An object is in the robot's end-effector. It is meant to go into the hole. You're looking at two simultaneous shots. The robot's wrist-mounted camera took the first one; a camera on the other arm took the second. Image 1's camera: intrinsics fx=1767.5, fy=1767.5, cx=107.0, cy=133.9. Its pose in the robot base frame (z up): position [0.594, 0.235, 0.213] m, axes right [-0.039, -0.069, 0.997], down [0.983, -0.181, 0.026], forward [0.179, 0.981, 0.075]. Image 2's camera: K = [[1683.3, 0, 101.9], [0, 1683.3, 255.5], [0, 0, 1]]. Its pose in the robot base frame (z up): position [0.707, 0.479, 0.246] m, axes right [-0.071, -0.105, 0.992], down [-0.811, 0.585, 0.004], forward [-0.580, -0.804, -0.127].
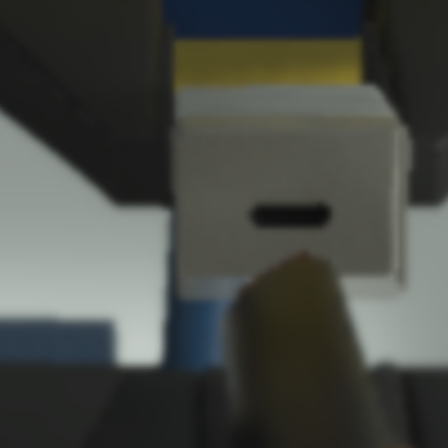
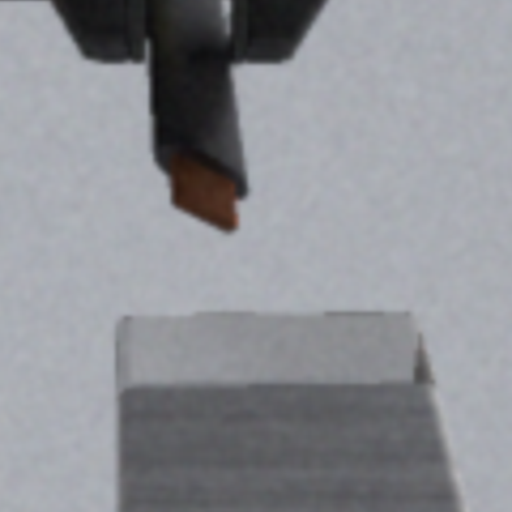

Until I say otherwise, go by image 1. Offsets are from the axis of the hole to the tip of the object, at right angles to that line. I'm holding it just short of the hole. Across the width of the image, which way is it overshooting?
To the left.

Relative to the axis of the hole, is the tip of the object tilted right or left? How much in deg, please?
0 degrees

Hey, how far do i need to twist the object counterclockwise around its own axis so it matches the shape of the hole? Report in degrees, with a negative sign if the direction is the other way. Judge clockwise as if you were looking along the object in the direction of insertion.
-31

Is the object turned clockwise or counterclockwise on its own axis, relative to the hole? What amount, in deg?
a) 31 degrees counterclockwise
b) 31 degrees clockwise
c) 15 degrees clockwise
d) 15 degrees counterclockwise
a

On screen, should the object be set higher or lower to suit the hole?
lower
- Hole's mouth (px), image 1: (290, 215)
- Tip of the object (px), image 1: (274, 276)
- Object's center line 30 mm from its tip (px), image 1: (299, 406)
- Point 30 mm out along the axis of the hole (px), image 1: (315, 307)
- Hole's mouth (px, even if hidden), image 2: (263, 398)
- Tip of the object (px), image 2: (205, 215)
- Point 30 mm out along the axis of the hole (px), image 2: (234, 170)
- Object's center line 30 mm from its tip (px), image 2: (188, 42)
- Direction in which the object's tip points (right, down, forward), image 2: [0.01, 0.58, -0.81]
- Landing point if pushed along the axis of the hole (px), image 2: (224, 408)
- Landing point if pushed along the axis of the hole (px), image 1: (260, 205)

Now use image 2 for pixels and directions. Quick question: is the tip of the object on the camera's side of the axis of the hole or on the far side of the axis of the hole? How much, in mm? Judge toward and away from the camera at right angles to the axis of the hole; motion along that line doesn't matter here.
Far side, 1 mm
